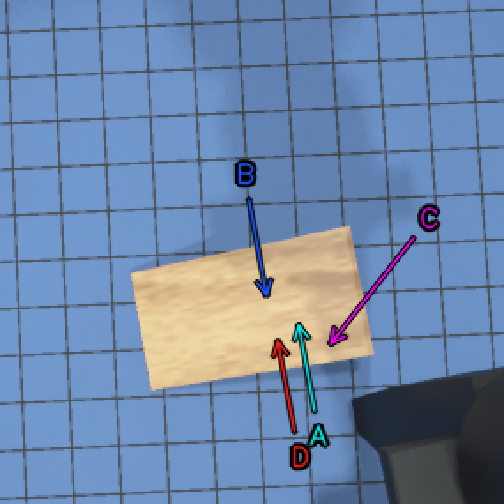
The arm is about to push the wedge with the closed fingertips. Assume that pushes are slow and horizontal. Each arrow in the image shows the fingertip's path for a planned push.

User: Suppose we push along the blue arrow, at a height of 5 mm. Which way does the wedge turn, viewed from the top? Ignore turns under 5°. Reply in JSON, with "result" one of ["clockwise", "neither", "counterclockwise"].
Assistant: {"result": "neither"}
